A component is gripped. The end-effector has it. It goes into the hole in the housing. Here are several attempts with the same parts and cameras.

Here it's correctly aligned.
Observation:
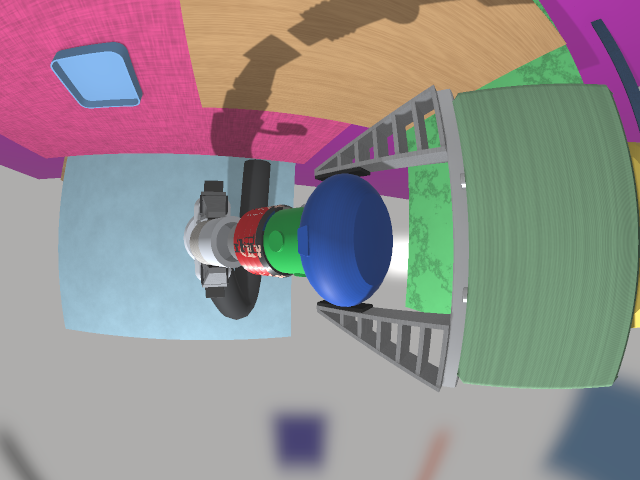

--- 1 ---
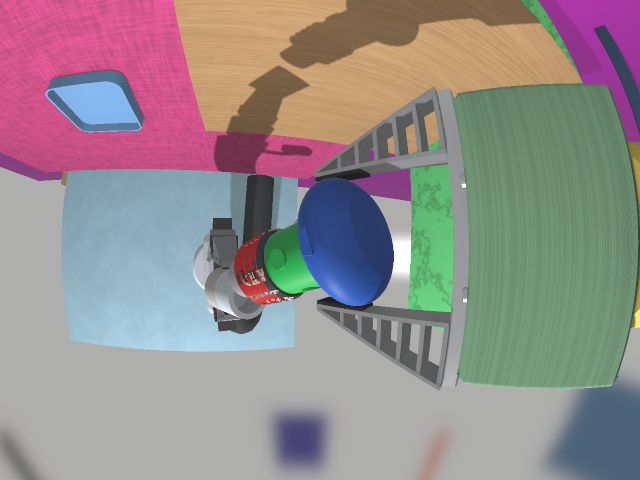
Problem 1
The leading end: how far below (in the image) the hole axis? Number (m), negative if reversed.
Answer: -0.011
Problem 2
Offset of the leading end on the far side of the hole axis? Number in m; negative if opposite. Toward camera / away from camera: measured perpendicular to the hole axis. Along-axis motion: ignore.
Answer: -0.016
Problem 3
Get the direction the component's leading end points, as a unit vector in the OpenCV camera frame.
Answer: [-0.77, 0.30, 0.56]

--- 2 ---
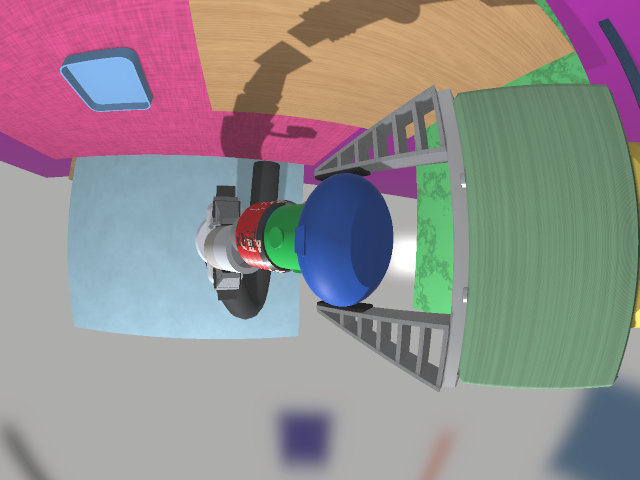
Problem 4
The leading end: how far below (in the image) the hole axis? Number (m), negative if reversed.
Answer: -0.010
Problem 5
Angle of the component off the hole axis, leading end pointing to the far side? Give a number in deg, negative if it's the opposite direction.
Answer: 0
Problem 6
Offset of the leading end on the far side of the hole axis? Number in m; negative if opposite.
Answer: -0.008
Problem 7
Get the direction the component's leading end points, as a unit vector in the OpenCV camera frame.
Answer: [-0.77, -0.05, 0.64]

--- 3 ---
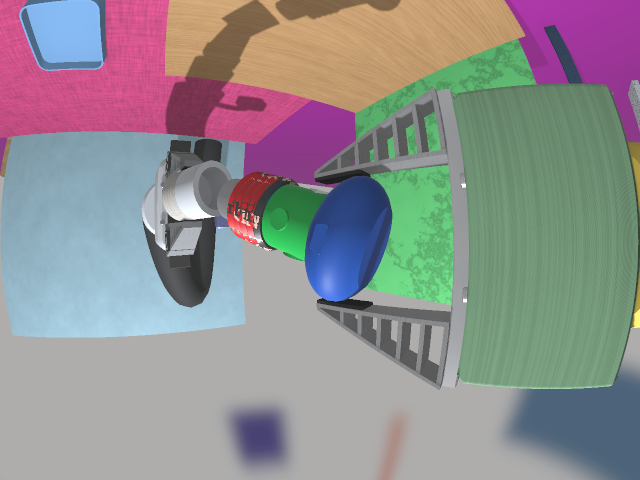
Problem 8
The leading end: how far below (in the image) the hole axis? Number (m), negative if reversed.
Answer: +0.009
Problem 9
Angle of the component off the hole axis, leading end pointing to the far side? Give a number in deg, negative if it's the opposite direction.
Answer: +9
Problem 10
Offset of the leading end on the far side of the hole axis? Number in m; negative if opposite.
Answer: +0.003
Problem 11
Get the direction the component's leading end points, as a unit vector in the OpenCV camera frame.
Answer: [-0.84, -0.31, 0.43]

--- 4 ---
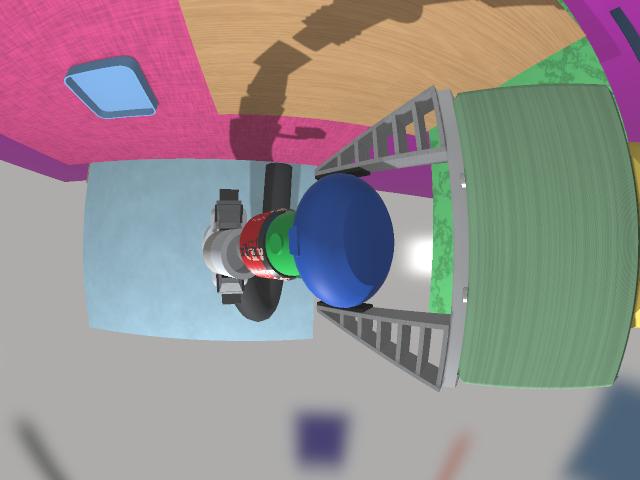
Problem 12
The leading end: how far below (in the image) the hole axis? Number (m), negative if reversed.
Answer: -0.005
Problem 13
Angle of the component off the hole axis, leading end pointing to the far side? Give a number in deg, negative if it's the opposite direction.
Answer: 0
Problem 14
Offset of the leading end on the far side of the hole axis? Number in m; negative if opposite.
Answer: +0.001
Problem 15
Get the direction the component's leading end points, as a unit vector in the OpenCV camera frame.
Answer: [-0.72, 0.05, 0.70]

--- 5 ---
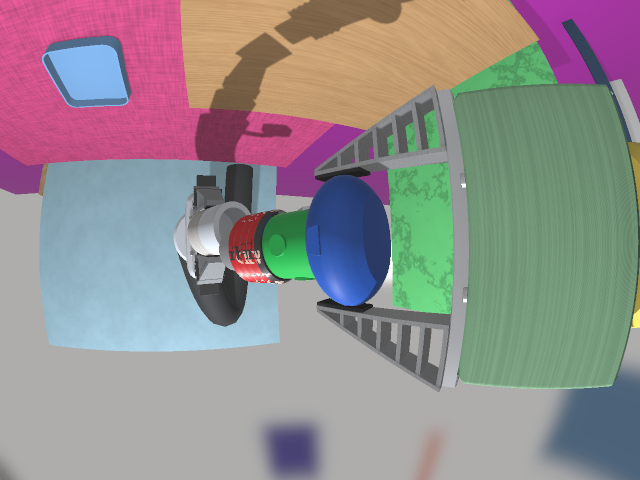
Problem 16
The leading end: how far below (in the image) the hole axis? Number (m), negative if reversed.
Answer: +0.014
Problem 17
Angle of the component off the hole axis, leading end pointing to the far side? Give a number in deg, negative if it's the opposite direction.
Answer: -2
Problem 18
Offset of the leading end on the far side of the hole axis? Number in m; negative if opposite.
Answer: -0.009
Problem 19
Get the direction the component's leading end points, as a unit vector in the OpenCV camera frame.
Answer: [-0.85, 0.08, 0.52]

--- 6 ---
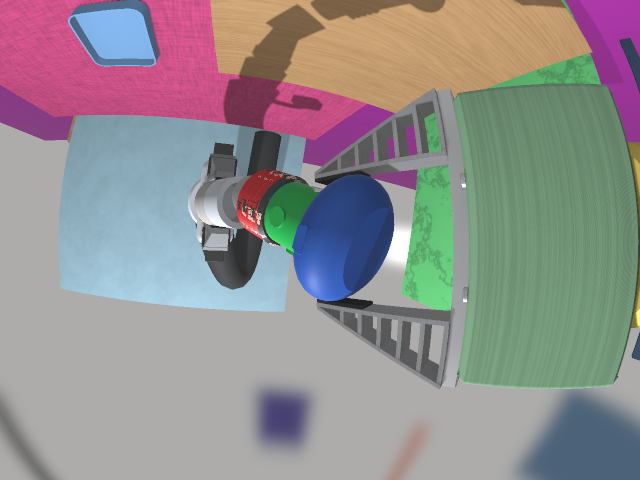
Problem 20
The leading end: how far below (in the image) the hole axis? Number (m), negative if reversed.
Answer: -0.005
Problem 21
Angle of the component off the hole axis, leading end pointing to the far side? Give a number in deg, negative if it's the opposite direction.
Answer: +2
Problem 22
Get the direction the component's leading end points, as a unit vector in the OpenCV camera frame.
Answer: [-0.73, -0.37, 0.58]

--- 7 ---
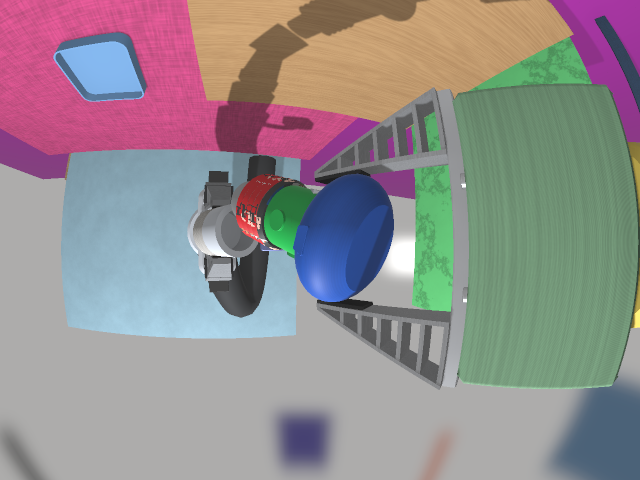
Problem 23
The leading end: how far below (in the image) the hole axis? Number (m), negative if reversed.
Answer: -0.018
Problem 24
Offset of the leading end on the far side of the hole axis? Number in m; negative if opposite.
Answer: +0.006
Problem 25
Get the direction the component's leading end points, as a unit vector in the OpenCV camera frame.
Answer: [-0.74, -0.32, 0.59]
